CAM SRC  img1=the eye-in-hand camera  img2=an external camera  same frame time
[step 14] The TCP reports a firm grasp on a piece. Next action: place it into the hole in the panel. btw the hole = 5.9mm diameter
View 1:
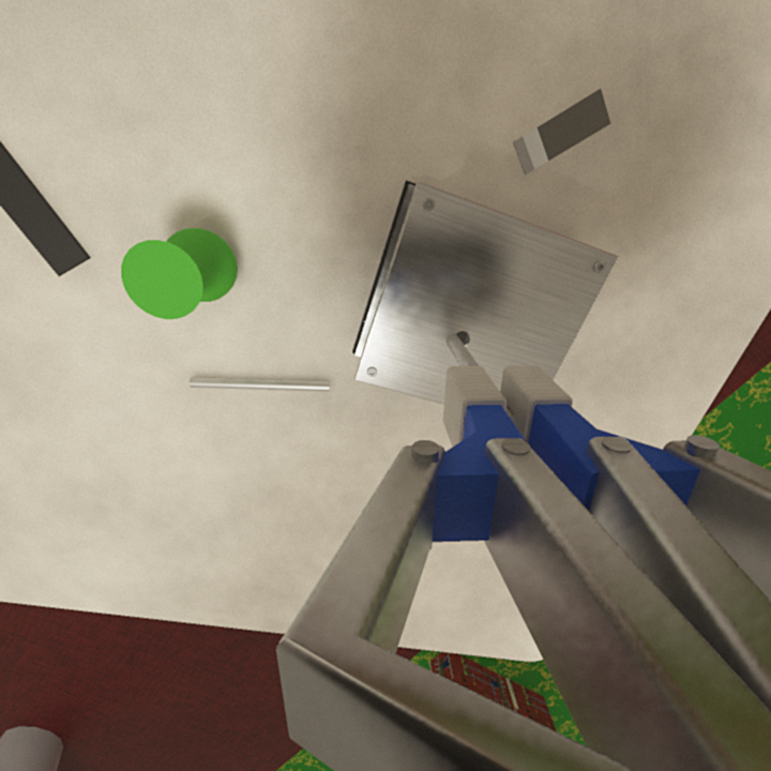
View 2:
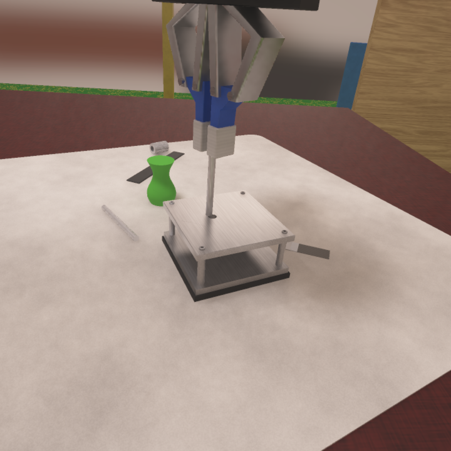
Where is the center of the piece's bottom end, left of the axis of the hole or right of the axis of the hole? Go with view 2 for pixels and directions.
left
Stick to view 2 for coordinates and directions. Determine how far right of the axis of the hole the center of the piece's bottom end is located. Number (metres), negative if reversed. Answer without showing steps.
-0.0027
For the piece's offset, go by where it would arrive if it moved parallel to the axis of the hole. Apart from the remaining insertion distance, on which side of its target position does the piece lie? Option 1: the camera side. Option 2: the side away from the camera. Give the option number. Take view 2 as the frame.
2
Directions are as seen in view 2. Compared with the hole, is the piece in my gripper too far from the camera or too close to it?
It's too far from the camera.
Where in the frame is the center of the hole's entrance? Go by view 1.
[461, 339]
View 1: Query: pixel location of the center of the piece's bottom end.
[452, 340]
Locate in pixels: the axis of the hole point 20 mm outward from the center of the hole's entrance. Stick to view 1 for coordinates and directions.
[474, 357]
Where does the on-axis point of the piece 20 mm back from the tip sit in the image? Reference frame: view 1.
[464, 358]
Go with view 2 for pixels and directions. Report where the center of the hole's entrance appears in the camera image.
[212, 216]
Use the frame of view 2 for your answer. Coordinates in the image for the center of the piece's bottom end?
[208, 214]
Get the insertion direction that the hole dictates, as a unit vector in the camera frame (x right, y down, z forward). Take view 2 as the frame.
[-0.06, 0.86, 0.50]
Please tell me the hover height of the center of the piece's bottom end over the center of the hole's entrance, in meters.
0.0002 m
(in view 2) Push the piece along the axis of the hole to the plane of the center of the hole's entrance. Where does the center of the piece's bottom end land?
[208, 214]
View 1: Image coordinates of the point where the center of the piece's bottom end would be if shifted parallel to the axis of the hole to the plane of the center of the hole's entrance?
[452, 340]
